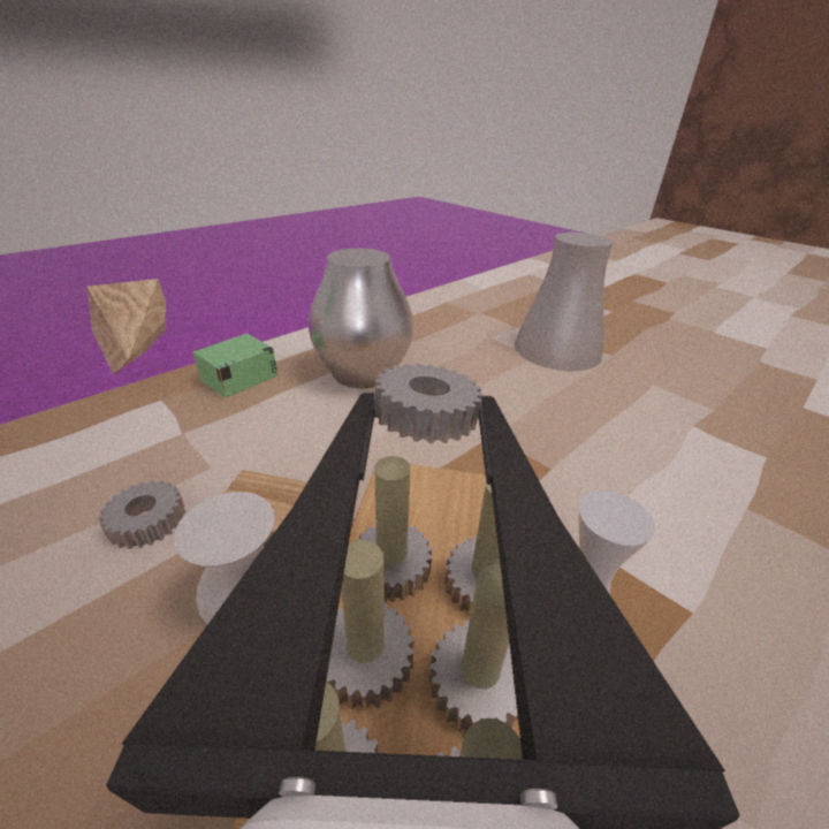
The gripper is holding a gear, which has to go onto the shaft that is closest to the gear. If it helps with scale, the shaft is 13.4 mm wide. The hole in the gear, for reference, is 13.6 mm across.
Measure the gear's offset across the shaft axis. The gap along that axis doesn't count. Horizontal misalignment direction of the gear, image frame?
right

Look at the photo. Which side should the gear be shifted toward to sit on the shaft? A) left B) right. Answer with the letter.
A

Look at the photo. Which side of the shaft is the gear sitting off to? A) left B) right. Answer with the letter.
B

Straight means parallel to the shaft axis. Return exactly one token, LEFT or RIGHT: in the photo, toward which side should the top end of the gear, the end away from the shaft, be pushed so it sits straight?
LEFT

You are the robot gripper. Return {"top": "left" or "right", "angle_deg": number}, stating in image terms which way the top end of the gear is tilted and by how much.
{"top": "right", "angle_deg": 5}

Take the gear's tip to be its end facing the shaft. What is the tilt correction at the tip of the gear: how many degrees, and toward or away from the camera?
5° away from the camera

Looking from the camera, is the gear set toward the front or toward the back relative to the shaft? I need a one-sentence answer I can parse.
It is set toward the front.

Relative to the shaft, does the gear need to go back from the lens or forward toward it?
Back from the lens, 2 mm.
